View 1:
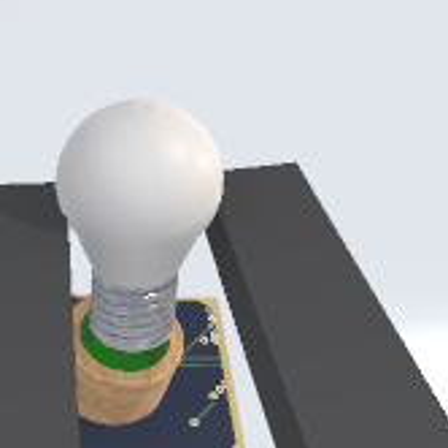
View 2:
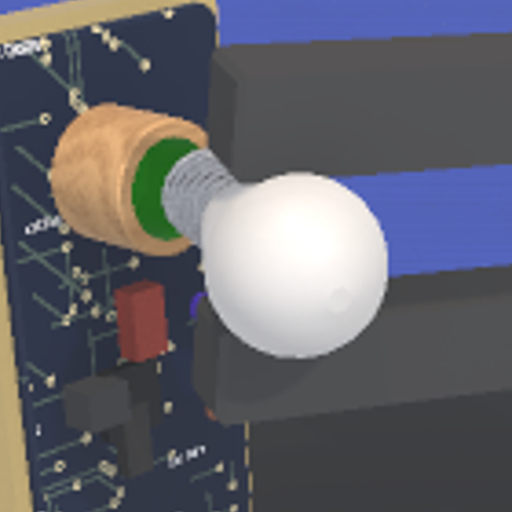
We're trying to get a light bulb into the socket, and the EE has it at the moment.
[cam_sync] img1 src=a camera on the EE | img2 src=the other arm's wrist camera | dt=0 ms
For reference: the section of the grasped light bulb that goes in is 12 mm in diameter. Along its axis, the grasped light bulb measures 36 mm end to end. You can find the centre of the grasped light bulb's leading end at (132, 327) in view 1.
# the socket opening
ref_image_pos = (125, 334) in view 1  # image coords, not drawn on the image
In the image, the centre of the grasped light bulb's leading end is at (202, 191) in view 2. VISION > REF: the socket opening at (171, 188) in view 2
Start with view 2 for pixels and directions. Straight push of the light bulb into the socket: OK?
No. Swing the light bulb's rear end 13 deg toward the top of the picture and 14 deg away from the viewer, pivoting on its leading end. Move the light bulb 0.7 mm toward the bottom of the picture and 1.3 mm toward the viewer. Then guide it straight in.
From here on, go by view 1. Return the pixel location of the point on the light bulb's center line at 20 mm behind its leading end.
(137, 214)
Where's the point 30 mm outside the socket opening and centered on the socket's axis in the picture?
(170, 208)
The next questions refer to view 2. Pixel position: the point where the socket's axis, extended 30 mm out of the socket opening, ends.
(341, 230)
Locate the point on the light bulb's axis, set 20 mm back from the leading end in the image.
(274, 248)
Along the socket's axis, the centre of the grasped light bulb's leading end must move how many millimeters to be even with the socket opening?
4.2 mm
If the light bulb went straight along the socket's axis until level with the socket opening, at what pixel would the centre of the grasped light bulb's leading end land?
(180, 185)
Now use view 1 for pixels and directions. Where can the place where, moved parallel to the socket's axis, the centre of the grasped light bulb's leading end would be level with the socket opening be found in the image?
(126, 342)
